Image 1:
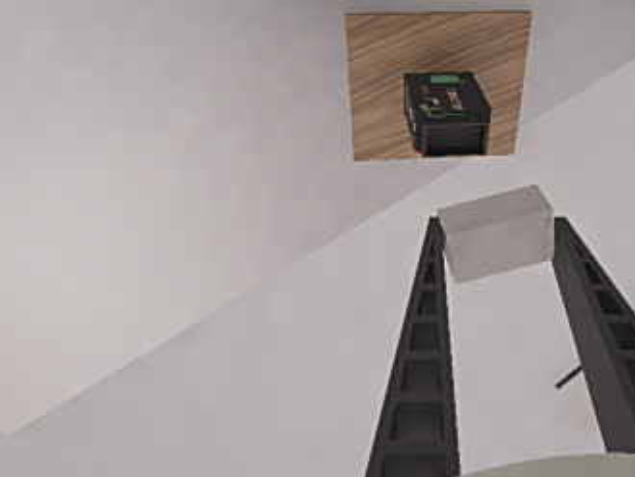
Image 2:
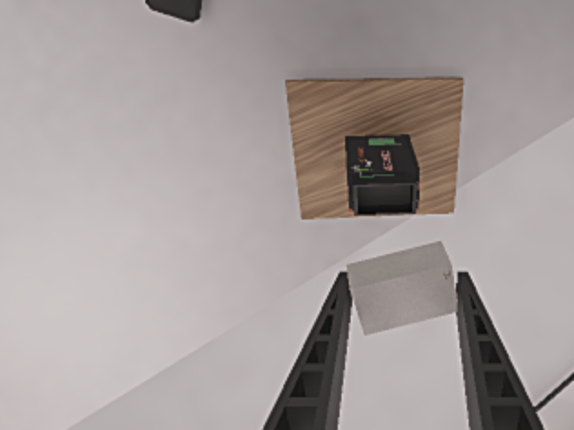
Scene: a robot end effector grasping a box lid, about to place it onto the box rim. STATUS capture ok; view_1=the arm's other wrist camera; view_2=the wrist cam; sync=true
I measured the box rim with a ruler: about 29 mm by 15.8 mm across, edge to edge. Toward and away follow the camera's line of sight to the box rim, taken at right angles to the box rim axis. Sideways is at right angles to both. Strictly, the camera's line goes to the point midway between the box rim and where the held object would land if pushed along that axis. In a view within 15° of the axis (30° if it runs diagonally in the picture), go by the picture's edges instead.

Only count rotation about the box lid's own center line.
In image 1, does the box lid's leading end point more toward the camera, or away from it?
away

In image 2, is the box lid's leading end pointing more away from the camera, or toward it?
away

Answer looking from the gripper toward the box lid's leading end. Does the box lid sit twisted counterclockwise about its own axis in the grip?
yes

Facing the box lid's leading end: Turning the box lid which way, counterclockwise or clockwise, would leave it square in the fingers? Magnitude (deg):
counterclockwise, 11°
